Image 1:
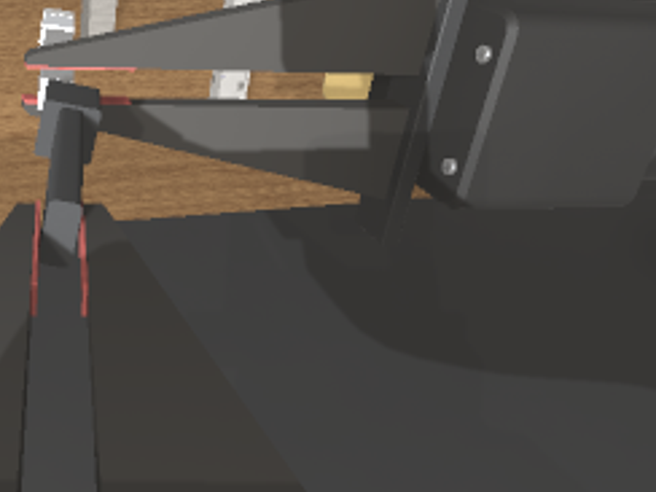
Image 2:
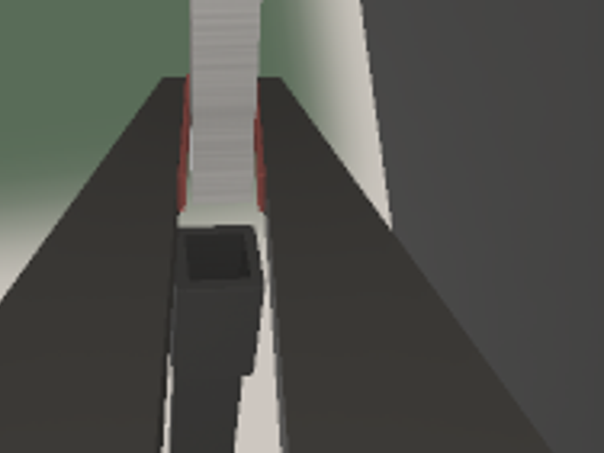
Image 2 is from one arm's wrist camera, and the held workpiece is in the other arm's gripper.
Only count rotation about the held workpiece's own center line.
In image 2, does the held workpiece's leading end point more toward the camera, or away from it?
toward
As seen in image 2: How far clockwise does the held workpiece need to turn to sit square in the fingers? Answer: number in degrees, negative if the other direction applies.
10.8
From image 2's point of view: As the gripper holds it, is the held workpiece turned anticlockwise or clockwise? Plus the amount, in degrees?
anticlockwise, 10.8 deg
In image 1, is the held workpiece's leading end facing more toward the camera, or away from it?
away
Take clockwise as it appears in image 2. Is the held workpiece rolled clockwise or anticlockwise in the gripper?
anticlockwise
